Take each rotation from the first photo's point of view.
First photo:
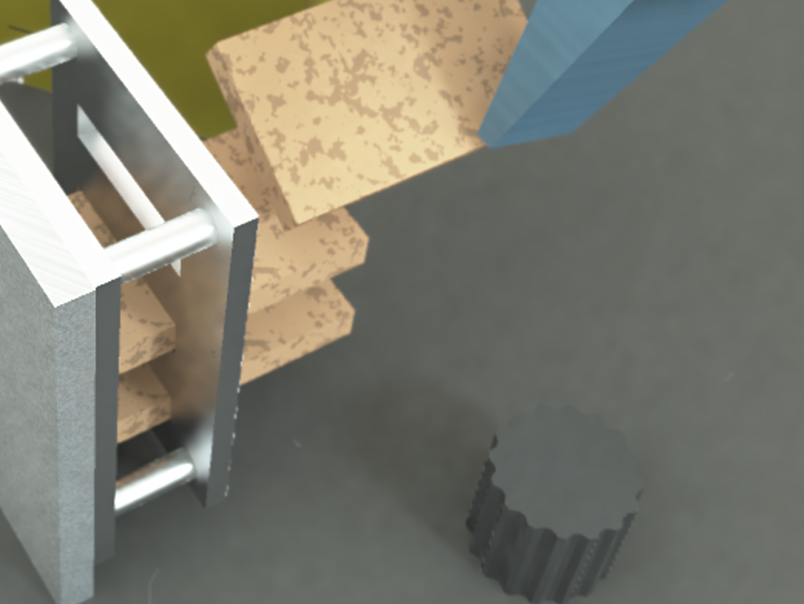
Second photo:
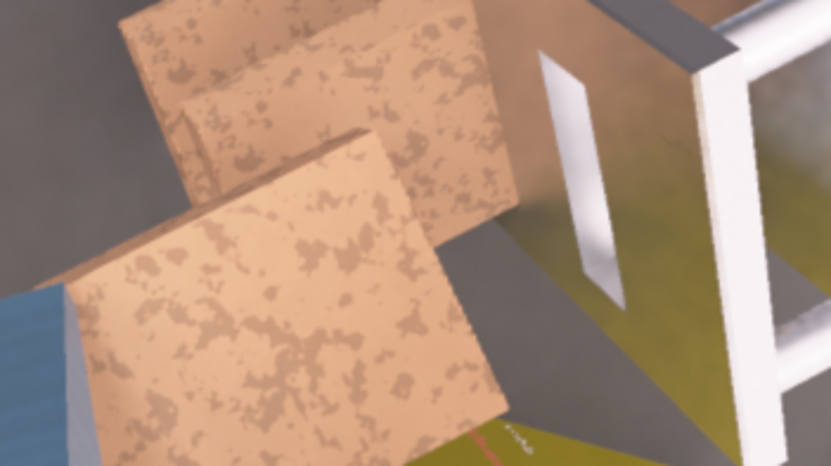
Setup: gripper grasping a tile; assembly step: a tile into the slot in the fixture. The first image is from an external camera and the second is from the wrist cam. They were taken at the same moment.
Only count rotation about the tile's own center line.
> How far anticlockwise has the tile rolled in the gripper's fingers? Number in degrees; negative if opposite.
-31

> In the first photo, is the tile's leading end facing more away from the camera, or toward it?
Toward
